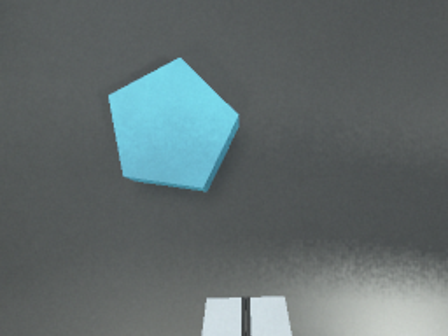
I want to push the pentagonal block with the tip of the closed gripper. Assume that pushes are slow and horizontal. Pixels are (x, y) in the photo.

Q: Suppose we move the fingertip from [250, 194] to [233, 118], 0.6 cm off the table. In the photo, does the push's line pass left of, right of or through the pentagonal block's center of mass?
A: Right of it

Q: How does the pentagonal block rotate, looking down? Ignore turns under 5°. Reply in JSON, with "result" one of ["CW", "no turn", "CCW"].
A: {"result": "CCW"}
